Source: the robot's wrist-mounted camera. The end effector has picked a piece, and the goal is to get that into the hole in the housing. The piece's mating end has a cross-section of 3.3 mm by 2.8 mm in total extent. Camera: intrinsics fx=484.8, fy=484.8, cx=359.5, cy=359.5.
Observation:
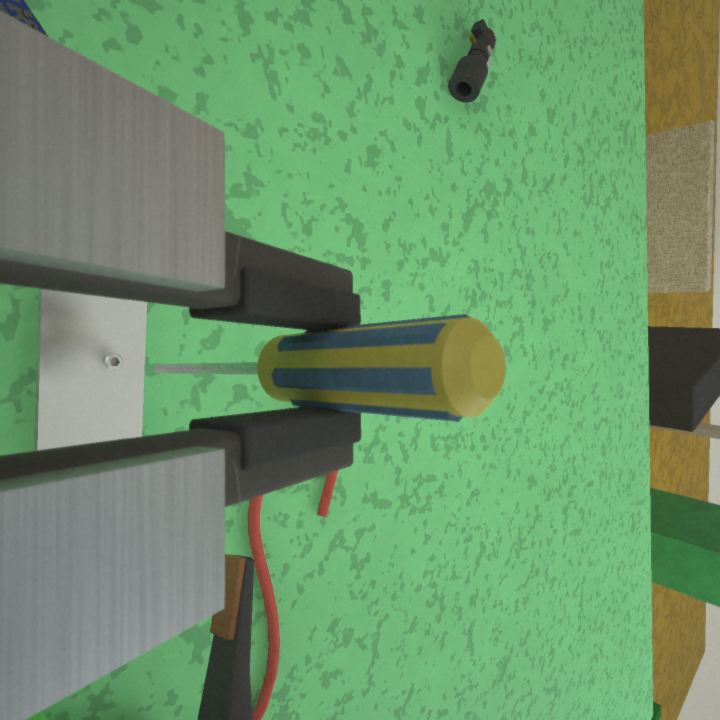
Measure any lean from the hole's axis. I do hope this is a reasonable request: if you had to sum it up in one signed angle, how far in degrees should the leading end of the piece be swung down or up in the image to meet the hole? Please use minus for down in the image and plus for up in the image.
+6°
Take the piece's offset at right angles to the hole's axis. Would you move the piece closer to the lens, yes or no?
Yes
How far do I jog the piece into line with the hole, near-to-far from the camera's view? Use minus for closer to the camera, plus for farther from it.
-6.4 mm
